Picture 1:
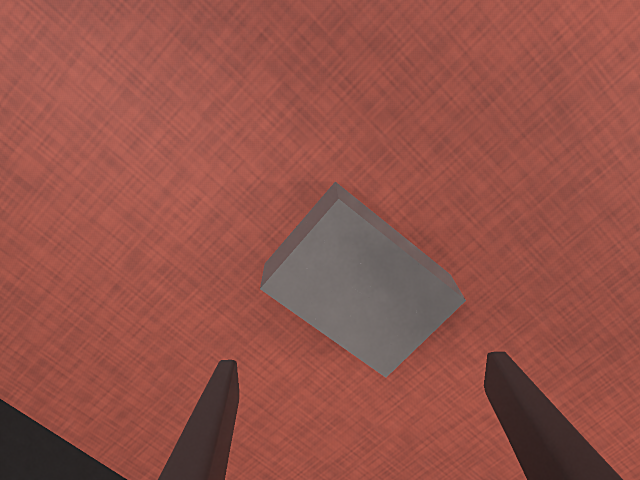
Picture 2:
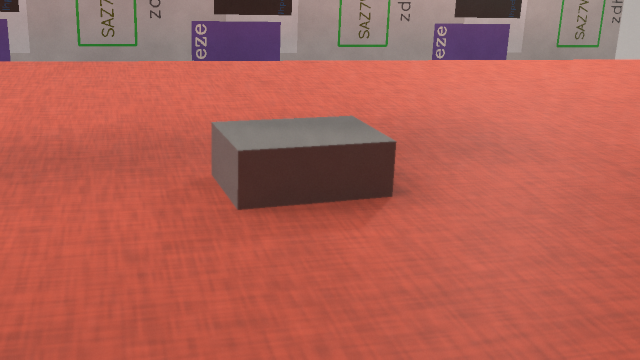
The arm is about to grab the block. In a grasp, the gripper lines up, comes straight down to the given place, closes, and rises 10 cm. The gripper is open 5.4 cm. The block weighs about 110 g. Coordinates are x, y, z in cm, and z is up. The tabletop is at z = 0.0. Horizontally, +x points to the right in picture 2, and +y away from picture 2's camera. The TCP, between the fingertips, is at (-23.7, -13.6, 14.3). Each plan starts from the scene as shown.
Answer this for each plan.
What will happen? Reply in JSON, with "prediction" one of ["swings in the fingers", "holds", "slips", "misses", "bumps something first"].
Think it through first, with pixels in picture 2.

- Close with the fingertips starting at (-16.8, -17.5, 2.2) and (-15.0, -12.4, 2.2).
Open fingertips: (357, 161) and (387, 134)
Their height above the table: 2.2 cm
Way in: clear.
The fingers overlap it by 0.5 cm from their tips.
They meet a corner or a slope.
That's too steep for friction to hold.
Answer: {"prediction": "slips"}

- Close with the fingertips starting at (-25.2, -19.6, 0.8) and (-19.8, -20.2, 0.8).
Open fingertips: (165, 198) and (288, 208)
Their height above the table: 0.8 cm
Way in: clear.
Between the pads: nothing. They close 1.0 cm to the side of it.
Answer: {"prediction": "misses"}
